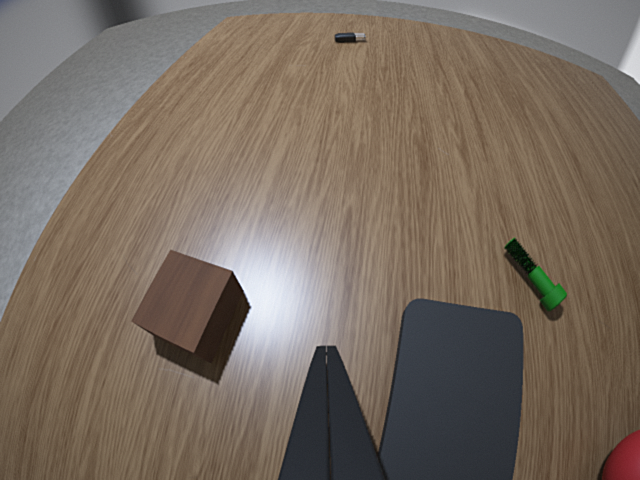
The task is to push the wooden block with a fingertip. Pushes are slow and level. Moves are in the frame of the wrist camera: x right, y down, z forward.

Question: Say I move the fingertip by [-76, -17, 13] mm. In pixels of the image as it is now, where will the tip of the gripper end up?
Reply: [196, 310]

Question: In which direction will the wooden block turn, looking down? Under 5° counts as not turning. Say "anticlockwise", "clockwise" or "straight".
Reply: straight
